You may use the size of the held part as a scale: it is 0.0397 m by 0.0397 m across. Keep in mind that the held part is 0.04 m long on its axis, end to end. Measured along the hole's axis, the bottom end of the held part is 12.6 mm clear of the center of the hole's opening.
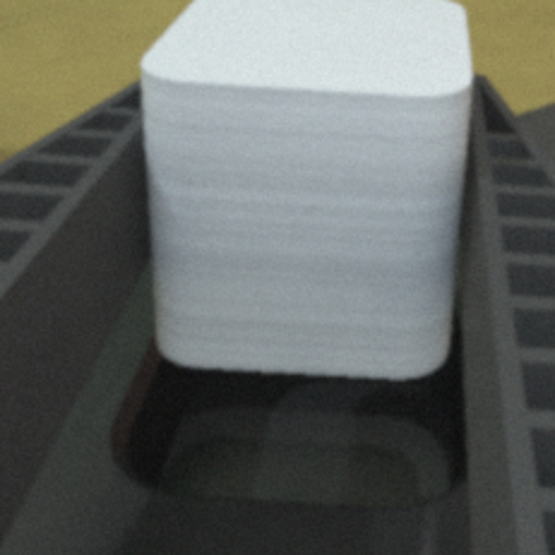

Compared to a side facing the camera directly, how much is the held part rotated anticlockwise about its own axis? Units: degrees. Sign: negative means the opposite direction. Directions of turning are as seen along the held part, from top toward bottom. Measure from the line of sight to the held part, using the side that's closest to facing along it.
-7
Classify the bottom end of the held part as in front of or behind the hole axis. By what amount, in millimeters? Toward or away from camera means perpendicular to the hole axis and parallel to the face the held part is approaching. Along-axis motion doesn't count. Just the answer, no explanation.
behind, 3.2 mm
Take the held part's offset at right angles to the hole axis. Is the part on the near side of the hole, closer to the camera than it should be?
No
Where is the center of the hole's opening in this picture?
(311, 363)
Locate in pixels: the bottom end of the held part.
(316, 281)
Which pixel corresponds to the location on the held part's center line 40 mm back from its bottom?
(322, 32)
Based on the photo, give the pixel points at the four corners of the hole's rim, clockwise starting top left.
(197, 264), (460, 281), (470, 500), (101, 479)
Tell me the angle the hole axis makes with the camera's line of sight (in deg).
50 degrees
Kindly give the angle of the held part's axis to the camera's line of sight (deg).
55 degrees
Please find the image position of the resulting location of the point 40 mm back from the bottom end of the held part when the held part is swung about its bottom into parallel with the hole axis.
(323, 32)
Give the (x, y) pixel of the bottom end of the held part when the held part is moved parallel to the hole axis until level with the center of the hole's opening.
(314, 349)
